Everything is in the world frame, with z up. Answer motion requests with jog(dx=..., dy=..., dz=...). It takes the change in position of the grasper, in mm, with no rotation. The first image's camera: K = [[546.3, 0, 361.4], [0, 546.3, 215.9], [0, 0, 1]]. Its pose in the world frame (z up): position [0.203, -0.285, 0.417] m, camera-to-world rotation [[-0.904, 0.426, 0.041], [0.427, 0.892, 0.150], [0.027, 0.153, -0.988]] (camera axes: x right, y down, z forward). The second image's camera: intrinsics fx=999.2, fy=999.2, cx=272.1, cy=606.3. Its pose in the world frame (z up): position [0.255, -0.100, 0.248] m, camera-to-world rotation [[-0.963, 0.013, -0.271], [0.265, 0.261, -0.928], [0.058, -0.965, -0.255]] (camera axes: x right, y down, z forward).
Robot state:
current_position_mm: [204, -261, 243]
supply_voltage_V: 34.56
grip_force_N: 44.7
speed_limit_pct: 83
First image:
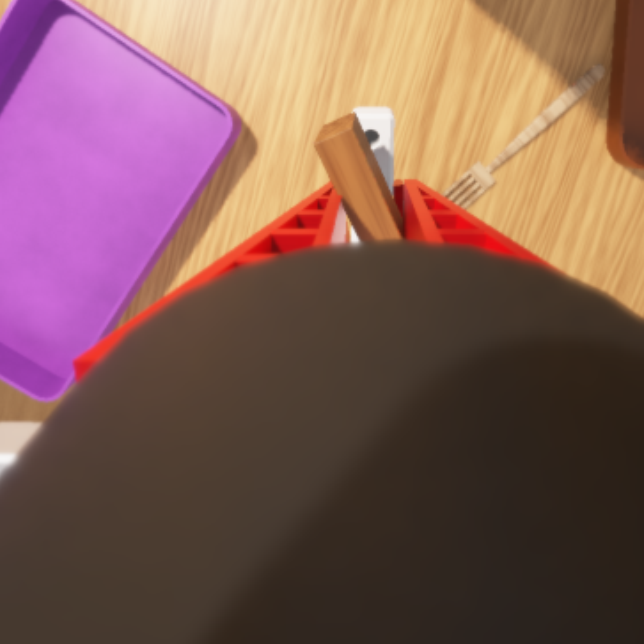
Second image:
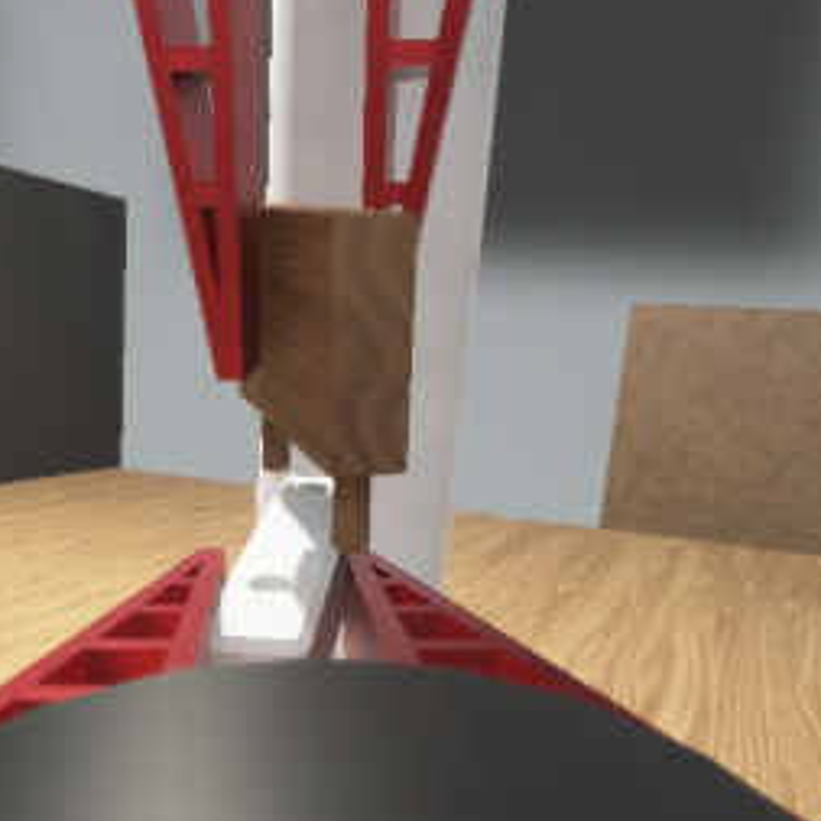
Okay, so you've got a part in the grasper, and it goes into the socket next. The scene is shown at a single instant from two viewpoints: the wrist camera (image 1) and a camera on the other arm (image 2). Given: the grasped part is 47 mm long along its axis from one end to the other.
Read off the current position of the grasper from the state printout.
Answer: [204, -261, 243]

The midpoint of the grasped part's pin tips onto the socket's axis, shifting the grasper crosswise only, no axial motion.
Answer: jog(dx=4, dy=4, dz=-1)

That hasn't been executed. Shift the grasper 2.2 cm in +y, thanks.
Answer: jog(dx=0, dy=22, dz=0)
